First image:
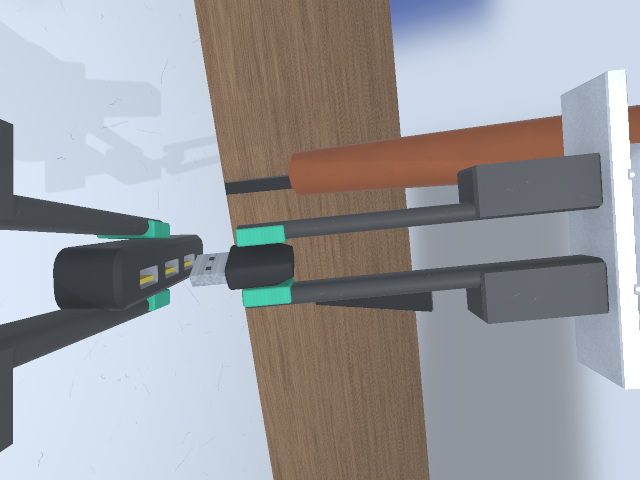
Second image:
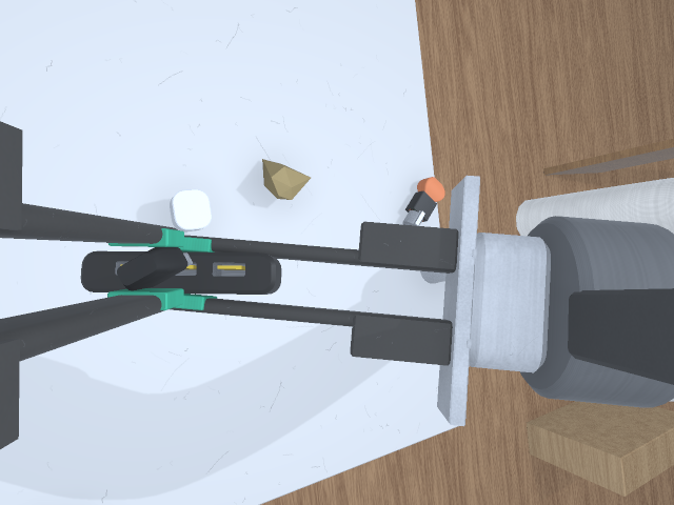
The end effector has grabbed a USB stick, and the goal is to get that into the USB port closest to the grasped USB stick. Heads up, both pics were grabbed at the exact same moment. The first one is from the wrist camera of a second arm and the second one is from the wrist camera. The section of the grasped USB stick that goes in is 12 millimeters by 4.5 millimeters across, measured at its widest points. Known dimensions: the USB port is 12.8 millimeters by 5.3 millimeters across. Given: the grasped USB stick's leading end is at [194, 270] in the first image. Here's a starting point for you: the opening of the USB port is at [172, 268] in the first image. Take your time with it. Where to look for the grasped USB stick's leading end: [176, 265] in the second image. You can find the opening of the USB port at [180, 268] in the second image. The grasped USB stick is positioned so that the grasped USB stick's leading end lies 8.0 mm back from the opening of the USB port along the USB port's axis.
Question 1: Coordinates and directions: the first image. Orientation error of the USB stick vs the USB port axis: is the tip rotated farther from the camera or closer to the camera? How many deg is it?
3.0 degrees farther
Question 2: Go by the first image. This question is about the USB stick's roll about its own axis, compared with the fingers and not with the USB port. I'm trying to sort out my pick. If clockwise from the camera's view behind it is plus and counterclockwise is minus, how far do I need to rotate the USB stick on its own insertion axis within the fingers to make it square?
29.7°
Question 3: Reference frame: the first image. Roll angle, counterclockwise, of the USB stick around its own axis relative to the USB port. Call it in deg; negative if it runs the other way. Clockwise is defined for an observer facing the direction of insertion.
+29.7
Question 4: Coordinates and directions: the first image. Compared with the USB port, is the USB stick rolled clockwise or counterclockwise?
counterclockwise
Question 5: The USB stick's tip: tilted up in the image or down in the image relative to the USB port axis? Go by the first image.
down
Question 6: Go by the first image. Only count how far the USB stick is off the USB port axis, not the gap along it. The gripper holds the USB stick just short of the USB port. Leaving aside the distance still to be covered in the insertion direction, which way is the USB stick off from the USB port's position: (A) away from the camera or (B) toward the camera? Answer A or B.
B
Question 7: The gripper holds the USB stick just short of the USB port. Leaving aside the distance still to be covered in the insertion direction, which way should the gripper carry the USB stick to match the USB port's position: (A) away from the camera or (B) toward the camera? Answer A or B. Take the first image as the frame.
A
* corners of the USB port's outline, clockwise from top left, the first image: [165, 262], [178, 258], [178, 273], [165, 278]
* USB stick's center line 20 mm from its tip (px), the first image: [254, 264]
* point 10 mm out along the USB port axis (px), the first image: [202, 267]
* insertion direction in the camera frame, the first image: [-1.00, 0.01, -0.02]
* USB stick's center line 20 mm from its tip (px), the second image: [154, 267]
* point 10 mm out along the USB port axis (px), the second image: [169, 267]
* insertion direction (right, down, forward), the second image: [0.02, 0.09, 1.00]
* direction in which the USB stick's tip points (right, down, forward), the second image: [-0.02, 0.00, 1.00]
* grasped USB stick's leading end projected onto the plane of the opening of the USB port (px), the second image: [184, 267]
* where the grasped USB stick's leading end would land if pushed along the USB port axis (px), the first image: [170, 270]
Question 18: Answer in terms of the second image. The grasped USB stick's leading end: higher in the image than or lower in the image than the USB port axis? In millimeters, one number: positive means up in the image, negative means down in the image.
+0.9
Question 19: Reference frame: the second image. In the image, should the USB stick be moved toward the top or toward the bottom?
Bottom
